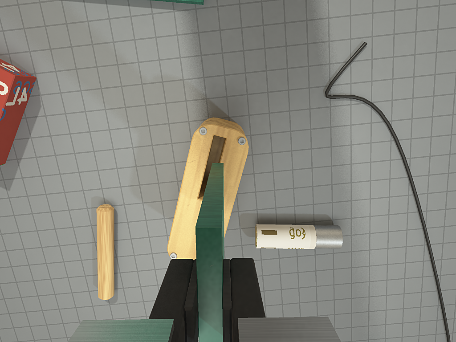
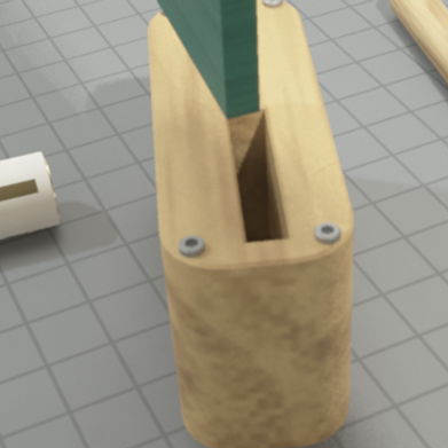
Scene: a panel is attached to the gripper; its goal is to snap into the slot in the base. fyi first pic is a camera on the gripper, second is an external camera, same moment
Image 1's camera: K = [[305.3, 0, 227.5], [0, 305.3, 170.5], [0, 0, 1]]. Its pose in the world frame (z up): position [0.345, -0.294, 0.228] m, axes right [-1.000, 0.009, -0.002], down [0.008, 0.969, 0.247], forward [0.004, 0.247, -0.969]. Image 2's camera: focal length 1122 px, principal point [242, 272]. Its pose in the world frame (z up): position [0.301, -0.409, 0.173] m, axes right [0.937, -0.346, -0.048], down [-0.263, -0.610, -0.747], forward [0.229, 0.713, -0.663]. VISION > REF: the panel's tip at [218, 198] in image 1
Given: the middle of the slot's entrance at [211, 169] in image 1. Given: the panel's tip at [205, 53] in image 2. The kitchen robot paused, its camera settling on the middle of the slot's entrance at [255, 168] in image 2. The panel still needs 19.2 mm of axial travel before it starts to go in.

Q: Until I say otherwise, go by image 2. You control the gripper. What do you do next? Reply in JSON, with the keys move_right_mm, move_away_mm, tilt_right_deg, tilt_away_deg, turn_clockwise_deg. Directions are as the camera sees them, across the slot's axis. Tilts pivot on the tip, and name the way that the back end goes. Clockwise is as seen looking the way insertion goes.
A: {"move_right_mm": 7.9, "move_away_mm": -9.7, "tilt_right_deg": -1, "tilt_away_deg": 4, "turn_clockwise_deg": 15}
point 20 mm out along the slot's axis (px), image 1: [209, 178]
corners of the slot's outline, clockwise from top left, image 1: [213, 135], [226, 138], [209, 202], [197, 199]
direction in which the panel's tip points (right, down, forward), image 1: [-0.01, -0.17, 0.98]
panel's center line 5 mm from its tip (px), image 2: [203, 30]
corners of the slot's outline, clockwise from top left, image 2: [226, 109], [264, 106], [289, 236], [246, 240]
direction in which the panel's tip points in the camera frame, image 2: [0.03, 0.70, 0.72]
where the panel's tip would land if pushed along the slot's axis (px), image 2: [212, 141]
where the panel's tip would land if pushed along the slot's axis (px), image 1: [219, 187]
